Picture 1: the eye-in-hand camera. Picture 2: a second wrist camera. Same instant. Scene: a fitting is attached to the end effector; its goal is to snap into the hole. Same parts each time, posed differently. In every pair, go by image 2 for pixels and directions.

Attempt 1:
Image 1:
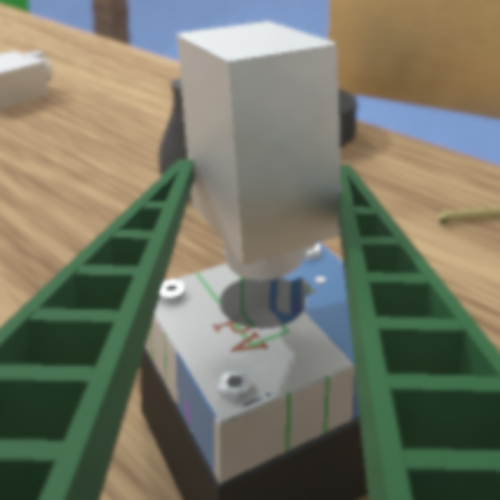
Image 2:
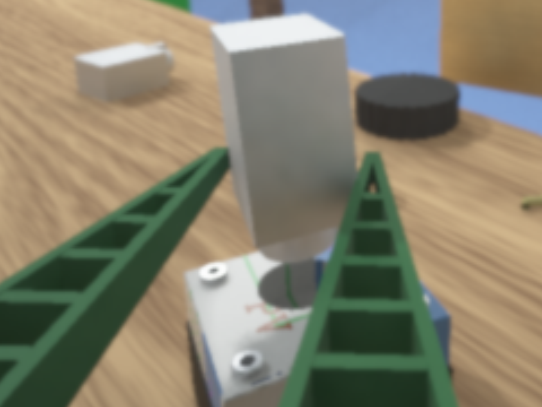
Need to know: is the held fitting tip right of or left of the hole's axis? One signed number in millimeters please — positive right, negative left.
-0.2
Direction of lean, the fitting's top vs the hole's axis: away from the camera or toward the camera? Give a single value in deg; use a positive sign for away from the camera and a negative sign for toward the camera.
3.2
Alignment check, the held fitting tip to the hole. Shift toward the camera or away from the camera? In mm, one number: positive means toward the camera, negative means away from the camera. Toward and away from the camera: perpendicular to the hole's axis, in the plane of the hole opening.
-3.0
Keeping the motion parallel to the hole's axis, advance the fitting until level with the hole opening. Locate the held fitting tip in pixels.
(300, 291)

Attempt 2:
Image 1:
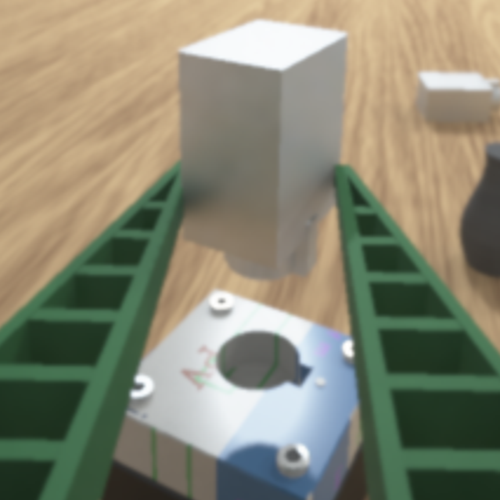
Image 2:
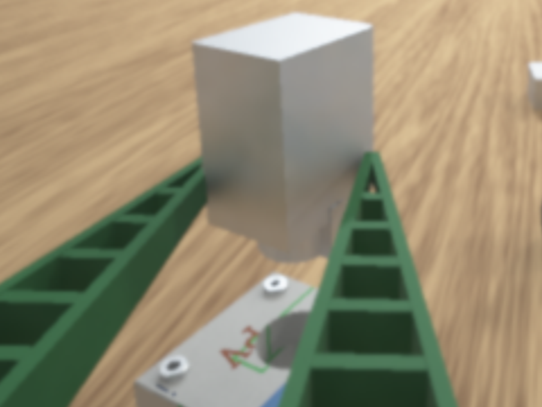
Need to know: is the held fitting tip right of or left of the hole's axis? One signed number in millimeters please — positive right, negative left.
0.7
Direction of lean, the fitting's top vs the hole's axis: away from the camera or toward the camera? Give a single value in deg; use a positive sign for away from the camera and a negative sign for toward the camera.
0.0
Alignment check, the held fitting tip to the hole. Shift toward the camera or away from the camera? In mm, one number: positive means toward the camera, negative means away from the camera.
-0.7
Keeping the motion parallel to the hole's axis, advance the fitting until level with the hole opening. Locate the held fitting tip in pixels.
(301, 340)

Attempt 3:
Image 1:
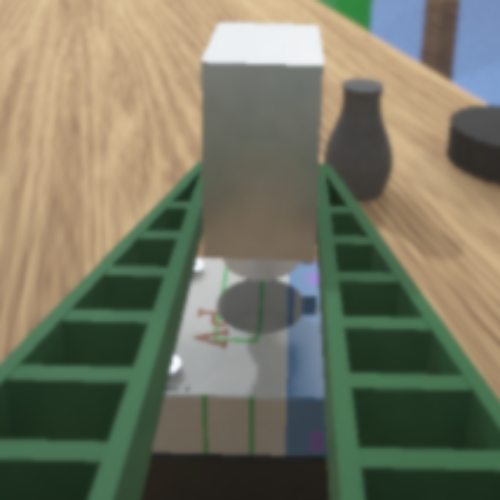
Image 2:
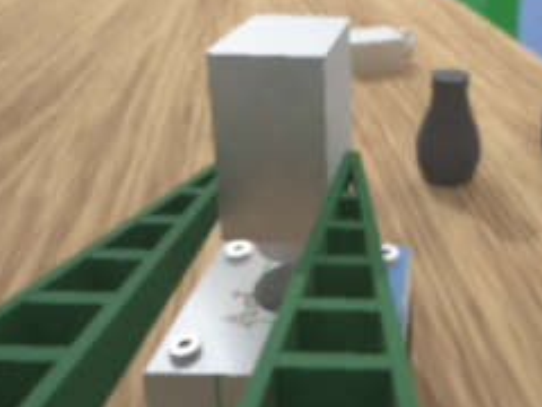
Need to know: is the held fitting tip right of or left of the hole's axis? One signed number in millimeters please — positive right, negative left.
0.0
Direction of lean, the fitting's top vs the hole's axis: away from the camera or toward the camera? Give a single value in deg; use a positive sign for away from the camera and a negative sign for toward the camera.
0.0
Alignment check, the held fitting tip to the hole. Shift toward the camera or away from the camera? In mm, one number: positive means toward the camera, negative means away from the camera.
0.0
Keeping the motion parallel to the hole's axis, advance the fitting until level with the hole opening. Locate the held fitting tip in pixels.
(297, 286)

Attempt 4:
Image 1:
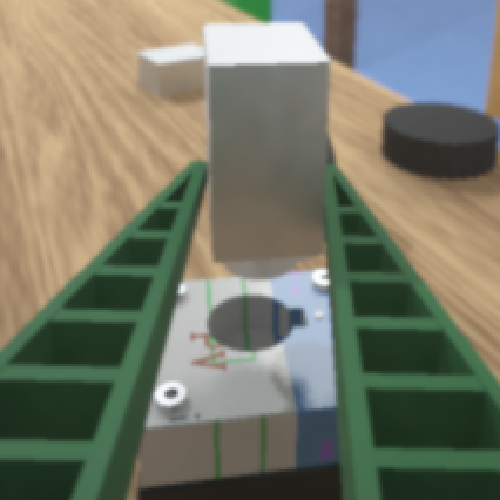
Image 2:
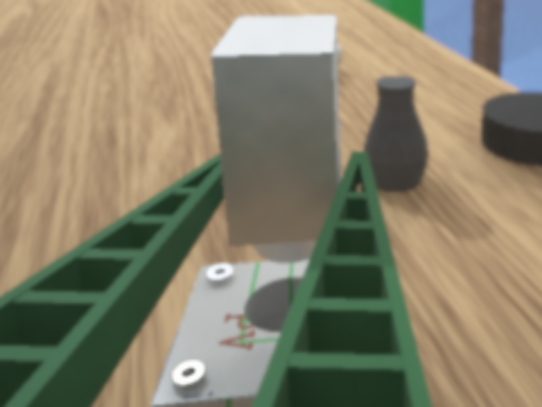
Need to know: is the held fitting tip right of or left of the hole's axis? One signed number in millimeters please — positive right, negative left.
1.8
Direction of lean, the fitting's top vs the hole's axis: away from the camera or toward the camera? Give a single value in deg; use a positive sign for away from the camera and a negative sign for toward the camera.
-0.1
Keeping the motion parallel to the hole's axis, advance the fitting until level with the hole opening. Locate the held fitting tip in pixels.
(296, 302)

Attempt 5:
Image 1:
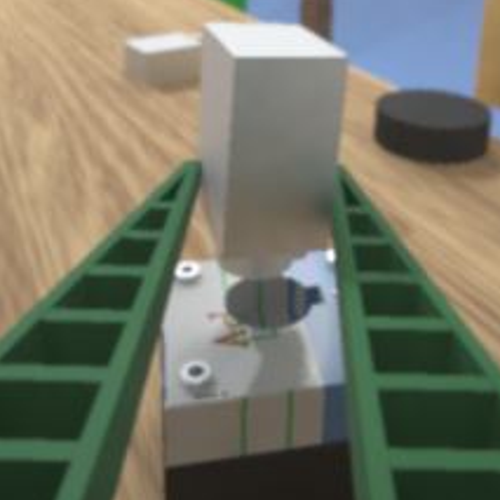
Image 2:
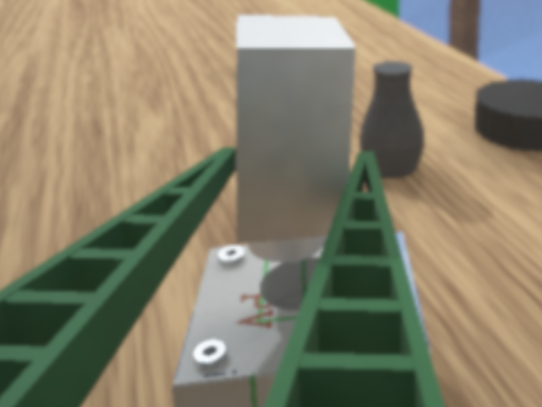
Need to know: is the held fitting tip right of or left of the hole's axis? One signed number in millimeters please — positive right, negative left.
-3.1
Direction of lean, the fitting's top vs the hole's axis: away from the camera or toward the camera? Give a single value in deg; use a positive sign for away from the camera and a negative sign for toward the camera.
2.2
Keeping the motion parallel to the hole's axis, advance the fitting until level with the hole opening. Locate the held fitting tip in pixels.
(288, 283)
